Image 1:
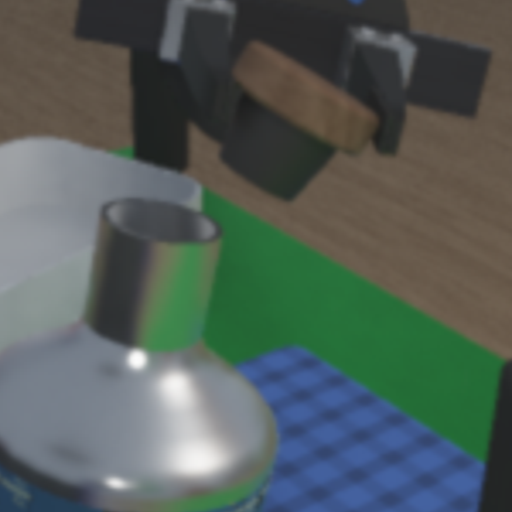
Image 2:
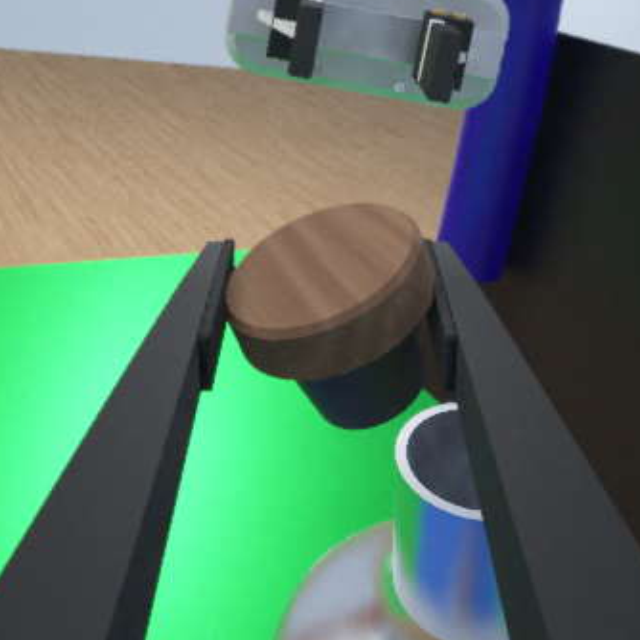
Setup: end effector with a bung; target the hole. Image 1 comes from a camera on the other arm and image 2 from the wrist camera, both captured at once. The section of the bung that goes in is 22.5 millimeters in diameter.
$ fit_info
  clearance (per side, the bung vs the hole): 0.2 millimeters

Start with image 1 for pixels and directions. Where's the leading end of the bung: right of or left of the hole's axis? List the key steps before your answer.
Leading end at [255, 178], hole at [161, 220]
Gap along the axis ≈ 13.1 mm
Pushed straight in, it lands at [242, 236]
Its miss has a component of 82.5 px right
Scale that way ≈ 4.75 px/mm
Offset = 82.5 / 4.75 = 17.4 mm
Answer: right

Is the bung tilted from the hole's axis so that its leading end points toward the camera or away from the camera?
toward

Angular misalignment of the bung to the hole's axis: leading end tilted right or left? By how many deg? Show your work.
Leading end at [255, 178]
20 mm back along its center line: [306, 96]
If it were straight, that would be at [275, 85]
The difference has a component of 32.9 px right
At about 4.91 px/mm, that's 32.9 / 4.91 = 6.7 mm
Its rear end leans asin(6.7 / 20) = 20° that way, so its leading end points left
Answer: left, 20 degrees
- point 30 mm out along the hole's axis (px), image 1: [188, 83]
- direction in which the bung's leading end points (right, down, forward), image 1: [-0.52, 0.82, 0.24]
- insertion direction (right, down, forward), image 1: [-0.19, 0.91, 0.36]
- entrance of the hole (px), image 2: [476, 455]
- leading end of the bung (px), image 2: [370, 383]
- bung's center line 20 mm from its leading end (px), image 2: [327, 282]
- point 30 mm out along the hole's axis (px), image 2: [486, 289]
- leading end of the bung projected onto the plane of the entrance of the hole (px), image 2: [369, 453]

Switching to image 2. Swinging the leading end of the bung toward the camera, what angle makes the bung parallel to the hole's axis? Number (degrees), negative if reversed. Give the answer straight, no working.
8
